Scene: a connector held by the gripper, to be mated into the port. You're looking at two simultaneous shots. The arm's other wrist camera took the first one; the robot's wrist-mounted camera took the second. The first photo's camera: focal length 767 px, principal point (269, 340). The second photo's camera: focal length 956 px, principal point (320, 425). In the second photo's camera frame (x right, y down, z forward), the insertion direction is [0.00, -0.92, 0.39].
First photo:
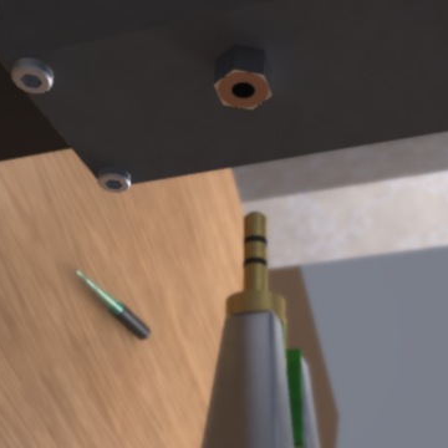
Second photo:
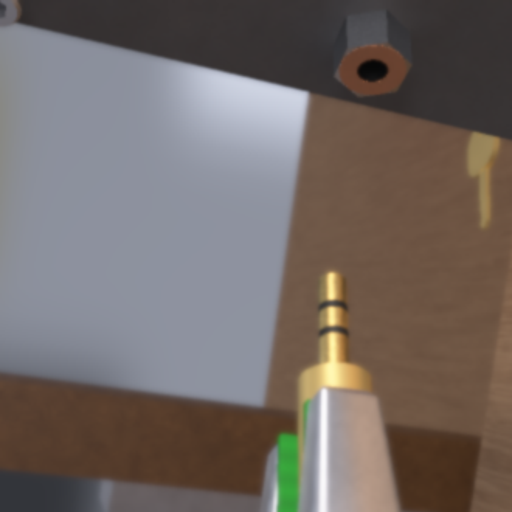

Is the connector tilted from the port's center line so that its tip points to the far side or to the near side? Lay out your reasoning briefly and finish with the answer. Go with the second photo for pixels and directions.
If it were straight, the connector would be seen about 58° from end-on
It's seen about 56° from end-on
Its rear end leans 58 - 56 = 2° to the near side, so its tip points to the far side
Final answer: Far side
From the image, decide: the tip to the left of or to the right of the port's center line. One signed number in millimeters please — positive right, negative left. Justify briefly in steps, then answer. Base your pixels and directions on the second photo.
Tip at (332, 277), port at (372, 70)
Gap along the axis ≈ 28.8 mm
Pushed straight in, it lands at (330, 91)
Its miss has a component of 42.4 px left
Scale that way ≈ 7.66 px/mm
Offset = 42.4 / 7.66 = 5.5 mm
Final answer: -5.5
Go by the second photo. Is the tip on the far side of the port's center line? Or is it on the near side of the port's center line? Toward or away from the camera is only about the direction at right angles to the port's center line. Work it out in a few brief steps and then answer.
The second photo: tip at (332, 277), port at (372, 70)
The first photo: tip at (255, 215), port at (243, 90)
Let g be the gap along the axis, d the offset away from the second photo's camera, and s the offset to the right in the second photo
s ≈ -5.5 mm
In the second photo it looks 23.1 mm out along the axis: 0.73 g + 0.69 d + 0.02 s = 23.1
In the first photo it looks 17.6 mm out along the axis: 0.75 g - 0.51 d + 0.42 s = 17.6
Solving: g = 28.7 mm, d = 3.2 mm
Final answer: Far side
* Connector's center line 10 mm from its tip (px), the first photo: (255, 276)
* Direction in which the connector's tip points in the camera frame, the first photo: [-0.01, -0.93, 0.36]
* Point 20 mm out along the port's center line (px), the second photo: (376, 198)
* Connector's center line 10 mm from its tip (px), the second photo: (334, 350)
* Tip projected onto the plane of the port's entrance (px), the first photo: (256, 64)
